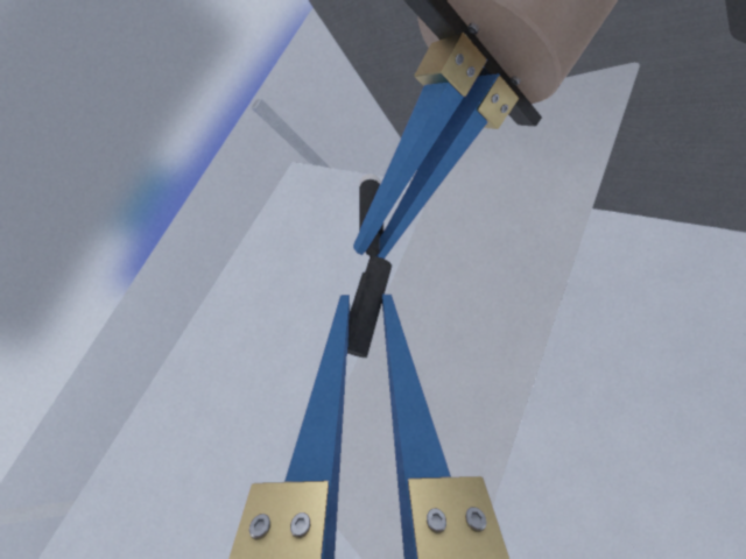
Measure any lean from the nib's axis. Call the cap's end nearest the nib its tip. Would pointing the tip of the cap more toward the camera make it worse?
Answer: Yes
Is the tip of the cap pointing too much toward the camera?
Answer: Yes
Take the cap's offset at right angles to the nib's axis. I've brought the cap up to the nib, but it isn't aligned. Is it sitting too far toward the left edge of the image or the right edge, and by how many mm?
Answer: The right edge, 4.3 mm
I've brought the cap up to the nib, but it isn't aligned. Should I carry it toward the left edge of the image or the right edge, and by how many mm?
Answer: The left edge, 4.3 mm
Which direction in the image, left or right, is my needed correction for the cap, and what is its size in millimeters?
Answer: Left, 4.3 mm
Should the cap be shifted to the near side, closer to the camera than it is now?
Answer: No
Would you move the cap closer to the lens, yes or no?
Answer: No
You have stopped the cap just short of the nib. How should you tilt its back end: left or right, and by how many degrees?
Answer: Right, 17°
